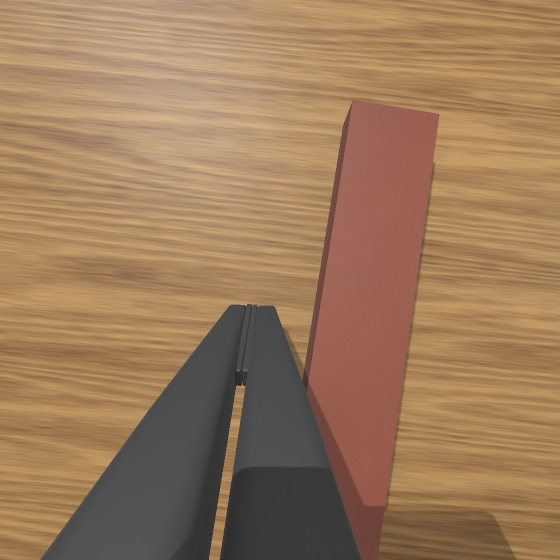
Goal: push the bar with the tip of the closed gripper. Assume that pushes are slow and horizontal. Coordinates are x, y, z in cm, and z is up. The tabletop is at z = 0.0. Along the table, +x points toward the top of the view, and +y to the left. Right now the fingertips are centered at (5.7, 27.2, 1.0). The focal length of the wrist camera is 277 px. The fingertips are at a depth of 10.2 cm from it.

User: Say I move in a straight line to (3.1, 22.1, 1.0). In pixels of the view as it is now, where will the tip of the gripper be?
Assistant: (393, 382)

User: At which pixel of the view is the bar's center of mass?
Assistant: (357, 323)

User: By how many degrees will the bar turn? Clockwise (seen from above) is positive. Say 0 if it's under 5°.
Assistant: -27
